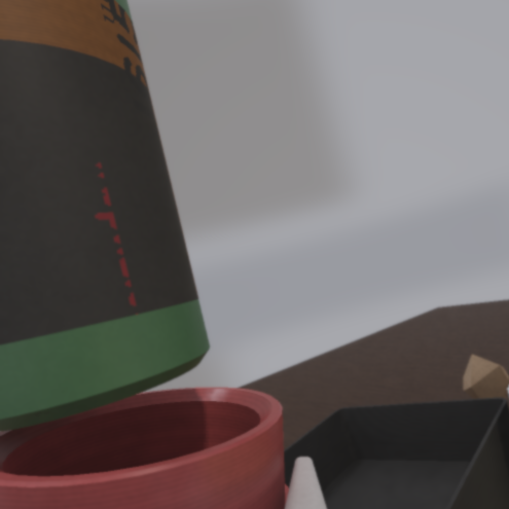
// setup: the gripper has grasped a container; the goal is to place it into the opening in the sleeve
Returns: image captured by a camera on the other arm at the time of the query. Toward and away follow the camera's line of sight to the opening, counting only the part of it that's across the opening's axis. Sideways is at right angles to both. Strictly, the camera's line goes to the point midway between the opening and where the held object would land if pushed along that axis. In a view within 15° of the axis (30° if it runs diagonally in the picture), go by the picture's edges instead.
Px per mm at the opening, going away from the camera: 1.7
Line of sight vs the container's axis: 81 deg
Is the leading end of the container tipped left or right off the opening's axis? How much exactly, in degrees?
11 deg right
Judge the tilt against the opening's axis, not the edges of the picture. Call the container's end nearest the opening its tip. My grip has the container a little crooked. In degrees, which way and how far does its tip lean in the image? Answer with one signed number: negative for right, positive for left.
-11°
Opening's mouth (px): x=147, y=419
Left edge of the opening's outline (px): x=4, y=444
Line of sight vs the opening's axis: 75 deg
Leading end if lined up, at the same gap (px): x=145, y=385
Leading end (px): x=100, y=388
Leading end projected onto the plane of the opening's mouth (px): x=101, y=423
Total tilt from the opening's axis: 11 deg
